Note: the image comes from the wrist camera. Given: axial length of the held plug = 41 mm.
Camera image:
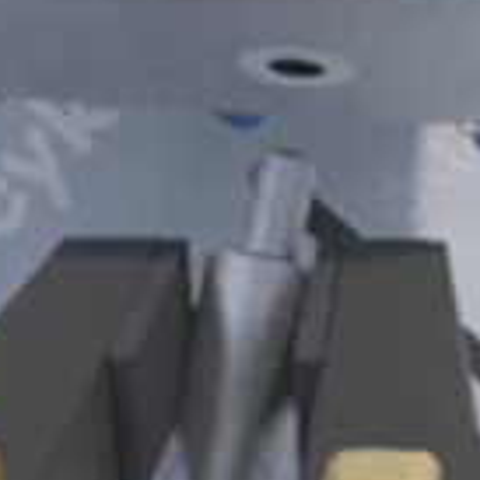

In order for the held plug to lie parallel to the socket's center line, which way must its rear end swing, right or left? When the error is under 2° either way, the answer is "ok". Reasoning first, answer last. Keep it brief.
Tip at (289, 155)
30 mm back along its center line: (222, 469)
If it were straight, that would be at (261, 475)
The difference has a component of 39.1 px left
At about 11.07 px/mm, that's 39.1 / 11.07 = 3.5 mm
Its rear end leans asin(3.5 / 30) = 7° that way, so its tip points right
Answer: Right
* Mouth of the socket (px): (297, 67)
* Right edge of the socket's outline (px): (326, 71)
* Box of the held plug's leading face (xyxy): [269, 148, 309, 161]
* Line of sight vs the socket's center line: 71°
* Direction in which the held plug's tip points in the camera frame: [0.19, -0.97, 0.15]
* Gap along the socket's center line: 8.7 mm
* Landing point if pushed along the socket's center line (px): (297, 67)
